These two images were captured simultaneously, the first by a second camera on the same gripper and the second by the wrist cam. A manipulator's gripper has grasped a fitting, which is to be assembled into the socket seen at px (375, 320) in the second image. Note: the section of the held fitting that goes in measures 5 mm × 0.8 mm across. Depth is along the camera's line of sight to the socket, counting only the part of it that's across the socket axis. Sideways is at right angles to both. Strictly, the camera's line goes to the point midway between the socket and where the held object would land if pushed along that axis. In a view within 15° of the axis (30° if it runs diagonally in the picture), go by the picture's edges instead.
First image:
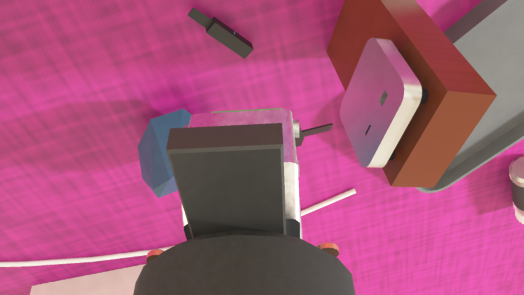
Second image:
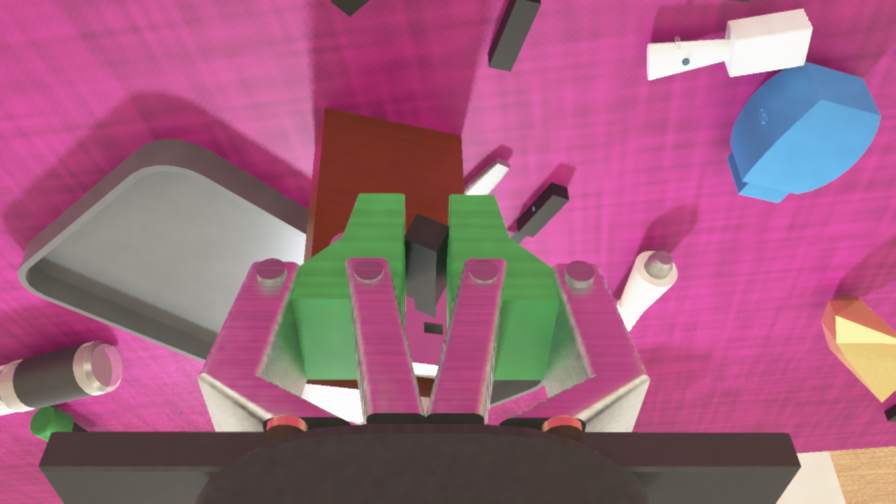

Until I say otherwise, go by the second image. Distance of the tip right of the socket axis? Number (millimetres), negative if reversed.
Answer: 9.4

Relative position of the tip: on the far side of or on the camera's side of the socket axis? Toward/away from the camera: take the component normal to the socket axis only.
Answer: camera's side

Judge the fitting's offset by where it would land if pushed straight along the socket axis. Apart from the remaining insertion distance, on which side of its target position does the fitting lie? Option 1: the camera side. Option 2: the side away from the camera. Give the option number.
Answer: 1

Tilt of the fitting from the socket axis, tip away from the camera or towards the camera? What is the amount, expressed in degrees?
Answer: 13° away

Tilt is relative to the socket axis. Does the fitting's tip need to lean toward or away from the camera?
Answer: It needs to lean toward the camera.

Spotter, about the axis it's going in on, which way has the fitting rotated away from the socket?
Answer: Clockwise

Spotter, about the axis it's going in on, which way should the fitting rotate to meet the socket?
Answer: Counterclockwise

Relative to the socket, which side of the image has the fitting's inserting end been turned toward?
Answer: Right

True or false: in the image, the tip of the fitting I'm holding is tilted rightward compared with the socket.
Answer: True

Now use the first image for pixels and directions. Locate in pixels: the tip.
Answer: [331, 126]

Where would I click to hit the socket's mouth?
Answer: [367, 130]

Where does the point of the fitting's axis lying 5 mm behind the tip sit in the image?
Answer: [316, 129]

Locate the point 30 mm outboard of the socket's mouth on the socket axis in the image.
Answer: [287, 125]

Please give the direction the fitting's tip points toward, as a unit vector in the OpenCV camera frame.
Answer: [0.96, -0.24, 0.16]

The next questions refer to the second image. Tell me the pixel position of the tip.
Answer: [426, 312]

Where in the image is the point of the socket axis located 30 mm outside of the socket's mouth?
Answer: [408, 248]

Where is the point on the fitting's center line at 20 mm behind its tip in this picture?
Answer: [426, 269]

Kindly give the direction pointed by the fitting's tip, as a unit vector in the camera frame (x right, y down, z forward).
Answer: [-0.03, 0.48, 0.88]

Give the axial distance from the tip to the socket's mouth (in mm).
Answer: 18.7

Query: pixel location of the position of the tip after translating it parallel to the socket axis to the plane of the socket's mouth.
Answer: [403, 353]

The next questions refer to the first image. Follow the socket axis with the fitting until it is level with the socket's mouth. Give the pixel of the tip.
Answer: [382, 129]
